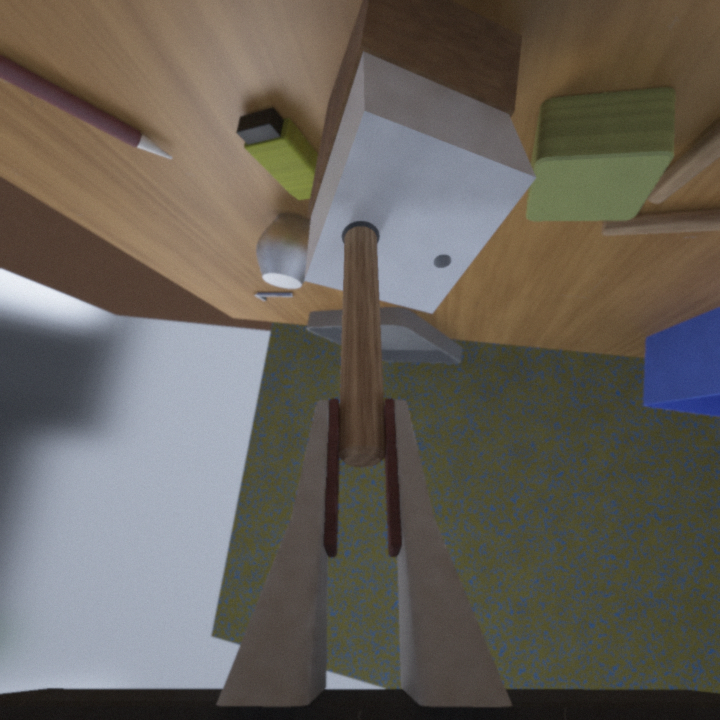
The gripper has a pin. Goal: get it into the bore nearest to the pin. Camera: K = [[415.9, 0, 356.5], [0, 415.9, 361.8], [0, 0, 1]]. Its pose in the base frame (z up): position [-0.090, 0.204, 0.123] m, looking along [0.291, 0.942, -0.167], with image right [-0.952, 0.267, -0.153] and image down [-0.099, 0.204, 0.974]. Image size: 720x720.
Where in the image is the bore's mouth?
(360, 237)

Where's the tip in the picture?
(360, 237)

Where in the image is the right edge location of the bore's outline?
(379, 236)

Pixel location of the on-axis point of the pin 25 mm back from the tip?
(361, 303)

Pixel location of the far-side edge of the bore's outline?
(360, 252)

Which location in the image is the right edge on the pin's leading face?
(372, 237)

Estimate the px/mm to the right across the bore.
3.6

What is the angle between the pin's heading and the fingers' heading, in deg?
0

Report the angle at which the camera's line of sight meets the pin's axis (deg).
38

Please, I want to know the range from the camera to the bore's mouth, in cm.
12.1 cm

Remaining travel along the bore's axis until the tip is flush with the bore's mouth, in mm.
0.1 mm

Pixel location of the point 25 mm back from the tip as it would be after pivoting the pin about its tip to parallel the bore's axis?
(361, 303)

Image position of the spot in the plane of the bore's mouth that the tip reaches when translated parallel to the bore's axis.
(360, 237)

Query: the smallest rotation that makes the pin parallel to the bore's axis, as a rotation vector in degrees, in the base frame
[0, 0, 0]

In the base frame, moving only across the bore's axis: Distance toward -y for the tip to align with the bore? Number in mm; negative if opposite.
0.0
